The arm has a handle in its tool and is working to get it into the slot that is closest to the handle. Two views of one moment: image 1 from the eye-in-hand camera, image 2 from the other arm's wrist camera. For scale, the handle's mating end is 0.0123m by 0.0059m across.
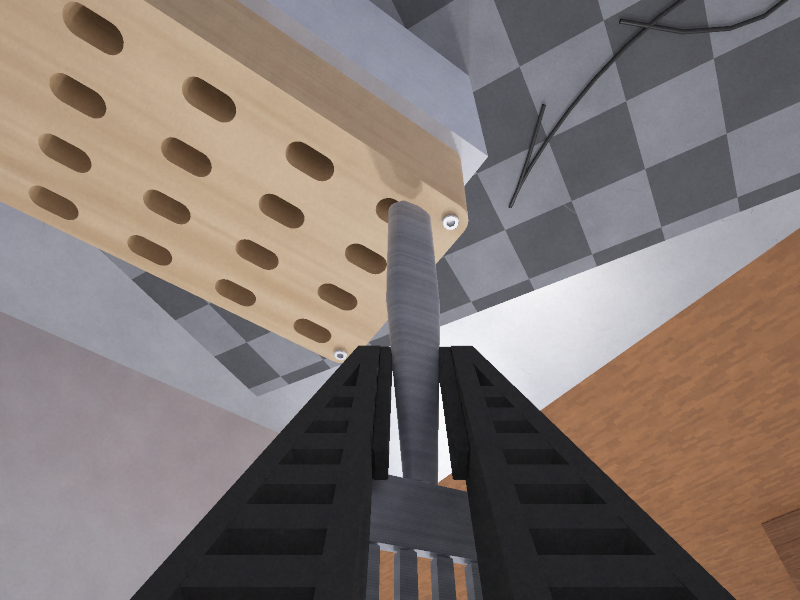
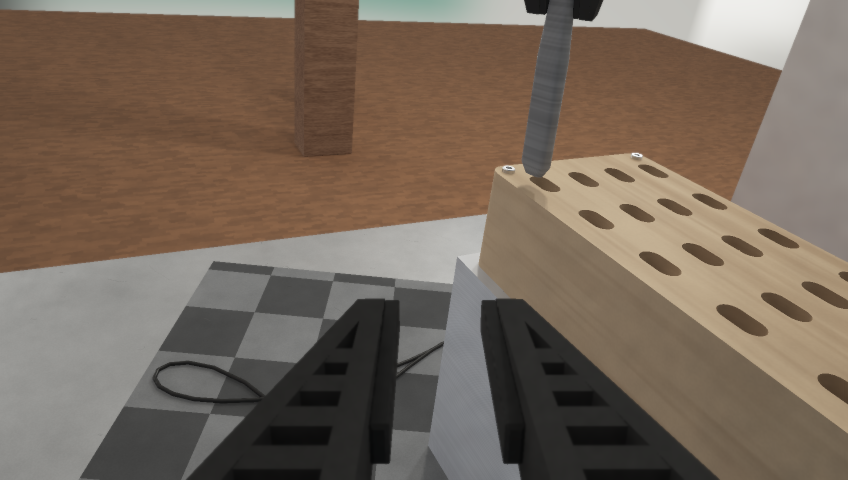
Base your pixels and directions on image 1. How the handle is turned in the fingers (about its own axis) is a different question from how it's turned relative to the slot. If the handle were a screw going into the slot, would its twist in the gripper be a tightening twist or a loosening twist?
It would be a tightening twist of 23 degrees.
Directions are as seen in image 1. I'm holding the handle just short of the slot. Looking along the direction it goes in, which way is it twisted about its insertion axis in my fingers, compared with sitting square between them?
Clockwise
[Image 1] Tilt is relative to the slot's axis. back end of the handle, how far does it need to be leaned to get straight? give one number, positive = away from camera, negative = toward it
-2°
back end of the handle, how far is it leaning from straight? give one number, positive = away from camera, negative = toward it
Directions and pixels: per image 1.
+2°
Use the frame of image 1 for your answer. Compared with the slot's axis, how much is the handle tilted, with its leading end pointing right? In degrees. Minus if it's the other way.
-4
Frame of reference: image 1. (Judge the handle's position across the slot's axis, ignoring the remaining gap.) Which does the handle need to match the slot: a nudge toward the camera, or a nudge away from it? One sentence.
It needs a nudge away from the camera.
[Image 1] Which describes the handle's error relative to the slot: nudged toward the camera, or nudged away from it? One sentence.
It's nudged toward the camera.
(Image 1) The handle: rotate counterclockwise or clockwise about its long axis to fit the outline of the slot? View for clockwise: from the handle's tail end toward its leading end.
Clockwise
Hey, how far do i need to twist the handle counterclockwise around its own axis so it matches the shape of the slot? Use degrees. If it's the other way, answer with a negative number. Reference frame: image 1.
-10
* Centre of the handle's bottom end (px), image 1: (409, 208)
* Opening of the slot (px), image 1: (398, 215)
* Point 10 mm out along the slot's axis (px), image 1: (396, 232)
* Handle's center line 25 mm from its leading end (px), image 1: (411, 260)
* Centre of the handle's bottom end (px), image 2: (534, 174)
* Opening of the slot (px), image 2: (544, 183)
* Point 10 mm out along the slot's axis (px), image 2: (550, 159)
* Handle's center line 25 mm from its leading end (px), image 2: (545, 107)
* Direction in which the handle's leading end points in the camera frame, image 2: [-0.07, 0.90, 0.43]
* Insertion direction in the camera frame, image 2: [-0.10, 0.87, 0.49]
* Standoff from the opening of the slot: 4 mm
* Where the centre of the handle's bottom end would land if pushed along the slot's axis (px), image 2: (531, 185)
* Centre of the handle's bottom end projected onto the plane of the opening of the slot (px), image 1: (409, 201)
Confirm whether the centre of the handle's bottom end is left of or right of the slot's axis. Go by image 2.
Left
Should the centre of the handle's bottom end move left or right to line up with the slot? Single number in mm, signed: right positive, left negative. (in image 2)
5
